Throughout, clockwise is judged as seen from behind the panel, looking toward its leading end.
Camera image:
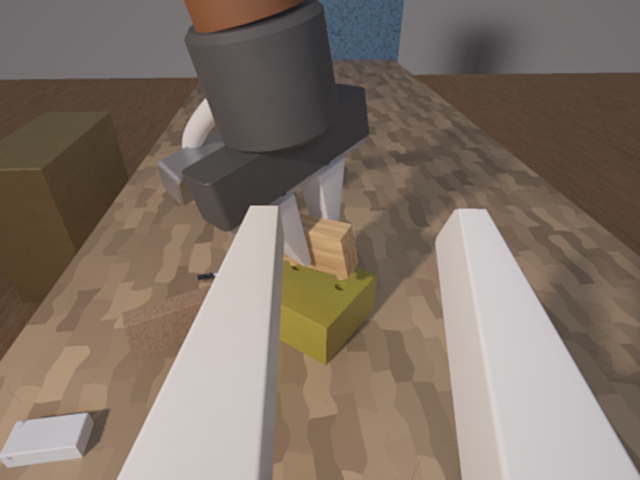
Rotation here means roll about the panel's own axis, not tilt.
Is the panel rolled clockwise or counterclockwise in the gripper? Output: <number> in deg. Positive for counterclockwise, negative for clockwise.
+14
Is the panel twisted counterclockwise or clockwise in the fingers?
Counterclockwise
